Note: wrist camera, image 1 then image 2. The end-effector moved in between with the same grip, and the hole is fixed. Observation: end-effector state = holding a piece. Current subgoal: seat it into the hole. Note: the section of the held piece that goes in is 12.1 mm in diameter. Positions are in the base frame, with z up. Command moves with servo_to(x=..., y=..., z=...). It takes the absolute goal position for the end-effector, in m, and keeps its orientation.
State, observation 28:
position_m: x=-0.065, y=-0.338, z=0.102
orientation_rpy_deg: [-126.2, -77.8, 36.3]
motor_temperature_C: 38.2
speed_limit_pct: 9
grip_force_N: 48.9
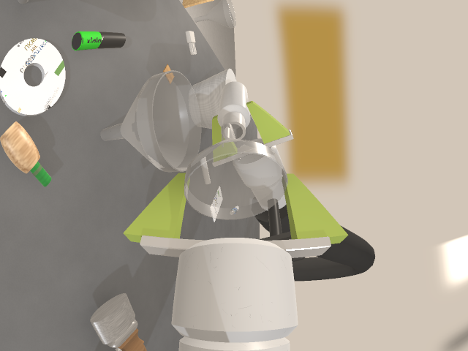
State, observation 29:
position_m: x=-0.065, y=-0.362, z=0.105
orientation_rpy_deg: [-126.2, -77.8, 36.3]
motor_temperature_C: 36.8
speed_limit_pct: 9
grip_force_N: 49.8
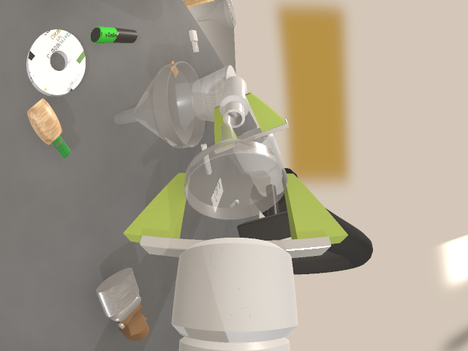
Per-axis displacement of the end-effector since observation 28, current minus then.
x=0.000, y=-0.024, z=0.003
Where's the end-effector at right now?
x=-0.065, y=-0.362, z=0.105
